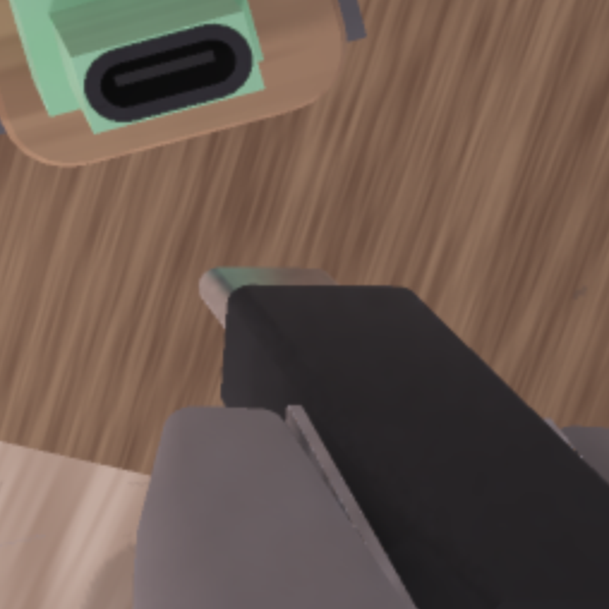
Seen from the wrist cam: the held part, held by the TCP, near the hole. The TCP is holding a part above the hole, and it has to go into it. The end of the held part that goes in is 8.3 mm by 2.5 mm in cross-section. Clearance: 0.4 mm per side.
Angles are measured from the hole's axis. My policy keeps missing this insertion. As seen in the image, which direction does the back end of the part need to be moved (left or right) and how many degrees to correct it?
Left, 5 degrees

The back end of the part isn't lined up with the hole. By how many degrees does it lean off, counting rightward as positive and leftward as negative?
+5°

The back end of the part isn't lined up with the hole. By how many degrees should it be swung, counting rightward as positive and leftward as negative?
-5°

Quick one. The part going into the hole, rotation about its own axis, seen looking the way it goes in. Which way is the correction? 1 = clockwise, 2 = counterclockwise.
2

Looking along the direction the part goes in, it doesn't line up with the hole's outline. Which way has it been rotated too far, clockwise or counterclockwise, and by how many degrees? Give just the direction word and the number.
clockwise 19

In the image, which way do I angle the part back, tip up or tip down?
Tip up

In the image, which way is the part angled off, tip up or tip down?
Tip down

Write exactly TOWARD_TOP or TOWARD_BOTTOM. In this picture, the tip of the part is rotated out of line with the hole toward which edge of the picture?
TOWARD_BOTTOM

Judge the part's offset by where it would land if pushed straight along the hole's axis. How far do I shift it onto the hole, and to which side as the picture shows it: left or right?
3.8 mm to the left

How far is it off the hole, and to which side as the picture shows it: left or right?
3.8 mm to the right

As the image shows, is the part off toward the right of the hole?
Yes

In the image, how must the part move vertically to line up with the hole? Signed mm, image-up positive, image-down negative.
+9.3 mm

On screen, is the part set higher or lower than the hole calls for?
lower
